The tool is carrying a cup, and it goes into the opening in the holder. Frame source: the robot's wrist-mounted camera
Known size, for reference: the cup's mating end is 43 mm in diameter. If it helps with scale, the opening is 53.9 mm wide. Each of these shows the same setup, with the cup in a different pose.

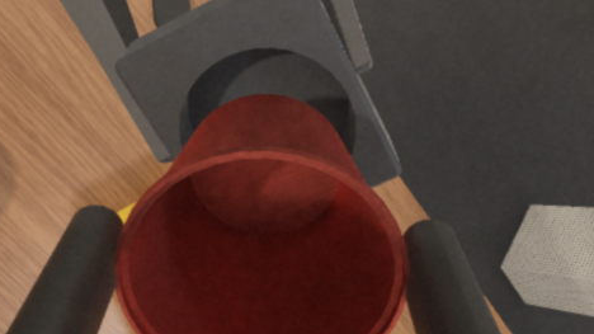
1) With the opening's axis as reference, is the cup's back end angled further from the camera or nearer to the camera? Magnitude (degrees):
0°
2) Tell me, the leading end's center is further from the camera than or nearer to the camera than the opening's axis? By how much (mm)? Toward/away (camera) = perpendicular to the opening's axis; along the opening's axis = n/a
0.0 mm
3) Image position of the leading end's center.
[265, 167]
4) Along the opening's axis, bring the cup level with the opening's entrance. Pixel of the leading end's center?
[267, 132]

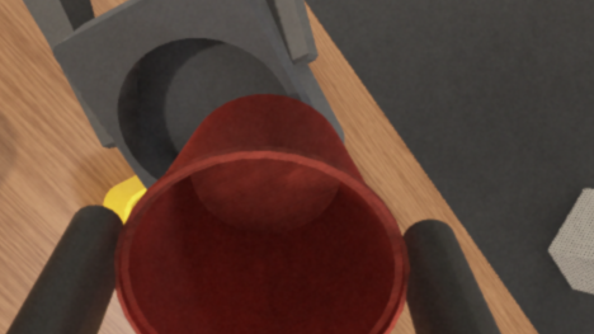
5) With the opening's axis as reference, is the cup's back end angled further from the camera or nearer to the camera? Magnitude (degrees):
nearer, 5°
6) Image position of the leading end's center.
[265, 167]
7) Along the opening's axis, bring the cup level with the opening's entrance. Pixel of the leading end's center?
[273, 134]

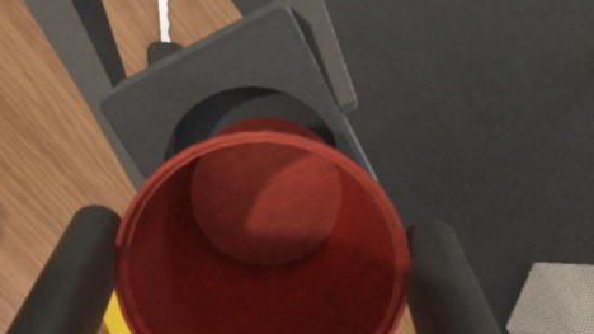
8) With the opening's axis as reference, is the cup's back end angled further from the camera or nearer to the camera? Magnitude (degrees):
nearer, 6°
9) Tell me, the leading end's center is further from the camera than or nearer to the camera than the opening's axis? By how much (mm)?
nearer, 1.7 mm
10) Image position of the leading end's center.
[266, 193]
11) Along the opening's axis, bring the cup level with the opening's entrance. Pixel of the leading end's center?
[267, 168]

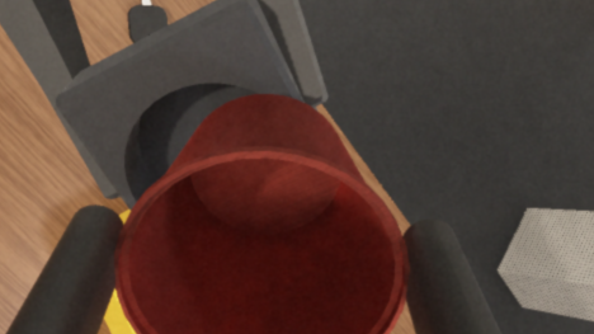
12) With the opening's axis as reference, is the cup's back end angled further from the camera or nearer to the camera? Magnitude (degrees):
0°
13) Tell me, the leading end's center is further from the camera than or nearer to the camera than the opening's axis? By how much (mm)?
nearer, 8.5 mm
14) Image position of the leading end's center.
[265, 167]
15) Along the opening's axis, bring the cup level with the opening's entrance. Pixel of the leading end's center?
[266, 149]

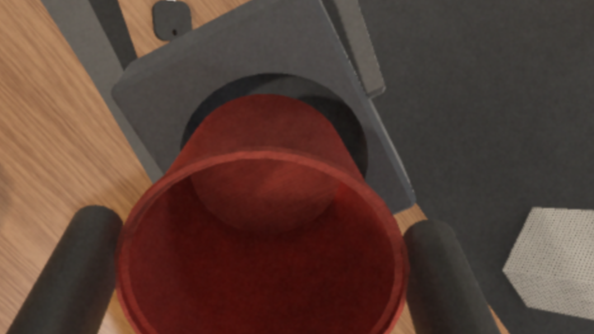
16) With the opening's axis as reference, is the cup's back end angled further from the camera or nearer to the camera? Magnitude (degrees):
0°
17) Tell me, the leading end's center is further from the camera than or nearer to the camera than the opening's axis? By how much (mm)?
nearer, 2.8 mm
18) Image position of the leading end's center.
[266, 167]
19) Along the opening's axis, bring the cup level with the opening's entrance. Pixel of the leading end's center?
[266, 152]

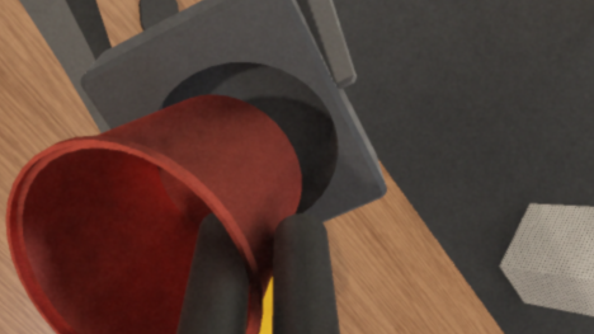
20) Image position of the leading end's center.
[225, 170]
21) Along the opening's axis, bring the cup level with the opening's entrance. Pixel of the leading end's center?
[228, 149]

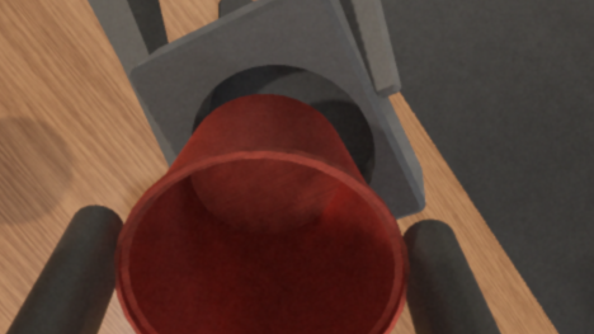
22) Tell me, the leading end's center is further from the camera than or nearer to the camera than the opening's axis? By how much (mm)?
nearer, 0.8 mm
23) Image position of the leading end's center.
[265, 167]
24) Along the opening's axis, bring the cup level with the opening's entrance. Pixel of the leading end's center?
[273, 148]
